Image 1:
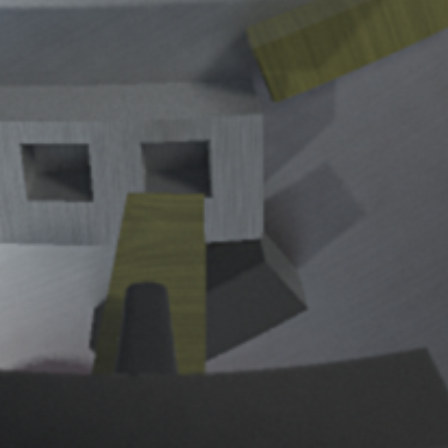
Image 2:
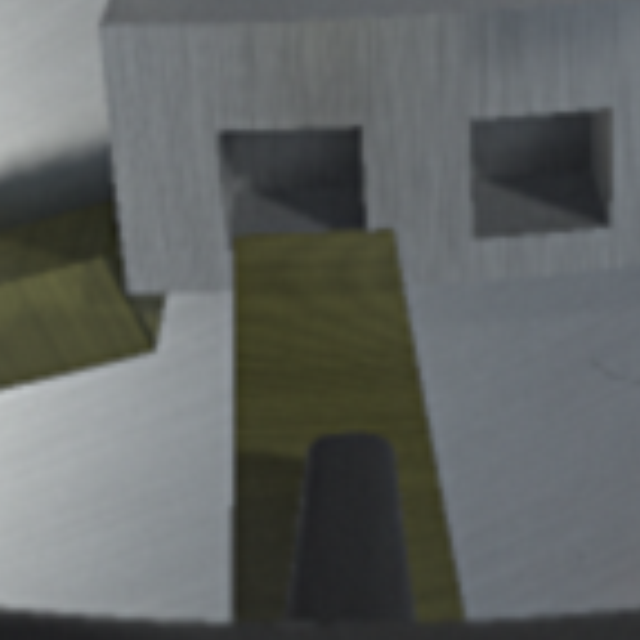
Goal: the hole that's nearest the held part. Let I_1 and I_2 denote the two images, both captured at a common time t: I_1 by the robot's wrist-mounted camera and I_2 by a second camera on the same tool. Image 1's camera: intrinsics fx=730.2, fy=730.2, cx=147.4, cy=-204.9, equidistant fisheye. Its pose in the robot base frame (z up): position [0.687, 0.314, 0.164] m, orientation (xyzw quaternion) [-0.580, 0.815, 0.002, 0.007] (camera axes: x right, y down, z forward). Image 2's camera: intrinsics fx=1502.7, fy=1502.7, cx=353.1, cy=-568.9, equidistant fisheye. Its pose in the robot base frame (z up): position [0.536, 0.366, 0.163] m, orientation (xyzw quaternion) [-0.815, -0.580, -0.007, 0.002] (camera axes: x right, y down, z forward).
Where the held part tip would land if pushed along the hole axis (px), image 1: [165, 172]
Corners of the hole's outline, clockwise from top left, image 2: [215, 131], [361, 125], [368, 246], [226, 251]
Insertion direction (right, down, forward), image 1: [0.01, 0.01, 1.00]
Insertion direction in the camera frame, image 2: [-0.01, -0.01, 1.00]
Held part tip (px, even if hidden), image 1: [166, 222]
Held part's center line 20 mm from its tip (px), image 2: [326, 421]
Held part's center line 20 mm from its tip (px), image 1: [160, 282]
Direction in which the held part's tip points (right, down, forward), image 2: [-0.07, -0.02, 1.00]
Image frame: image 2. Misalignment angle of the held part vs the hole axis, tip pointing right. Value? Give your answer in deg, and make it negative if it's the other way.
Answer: -3
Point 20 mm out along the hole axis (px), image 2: [288, 291]
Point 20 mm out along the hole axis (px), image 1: [179, 219]
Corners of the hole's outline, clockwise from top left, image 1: [140, 142], [211, 139], [212, 197], [144, 200]
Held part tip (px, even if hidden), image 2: [315, 291]
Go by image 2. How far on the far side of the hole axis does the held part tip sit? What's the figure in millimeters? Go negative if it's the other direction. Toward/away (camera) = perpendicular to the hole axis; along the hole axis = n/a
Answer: -0.4
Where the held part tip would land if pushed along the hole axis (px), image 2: [317, 188]
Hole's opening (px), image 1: [177, 171]
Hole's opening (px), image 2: [293, 190]
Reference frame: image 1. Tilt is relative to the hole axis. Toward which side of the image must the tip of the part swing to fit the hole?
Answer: Left
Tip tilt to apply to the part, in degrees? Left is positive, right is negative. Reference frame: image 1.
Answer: +3°
